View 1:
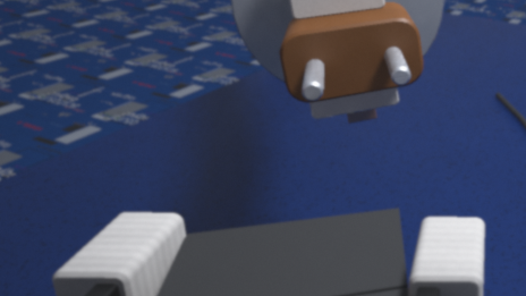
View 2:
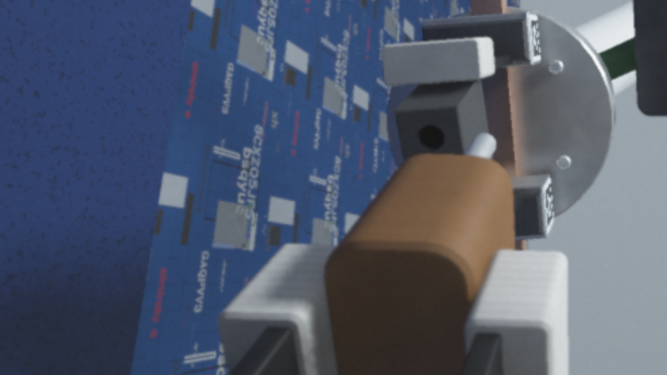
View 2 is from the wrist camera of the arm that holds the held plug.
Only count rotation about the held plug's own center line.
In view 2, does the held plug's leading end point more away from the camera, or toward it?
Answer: Away
